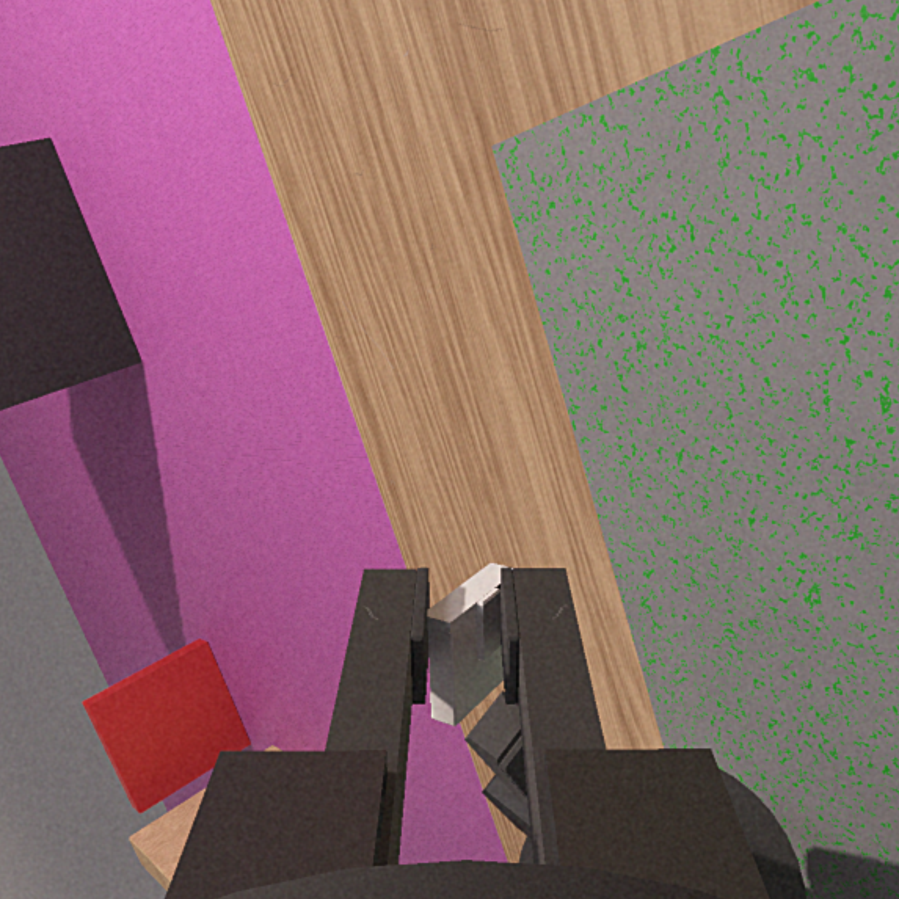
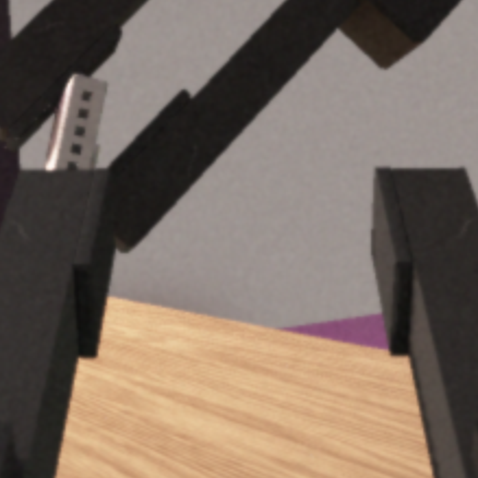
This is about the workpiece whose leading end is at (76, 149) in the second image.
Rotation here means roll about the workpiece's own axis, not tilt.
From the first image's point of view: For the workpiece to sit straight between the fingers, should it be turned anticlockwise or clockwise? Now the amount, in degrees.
Anticlockwise, 32.0 degrees
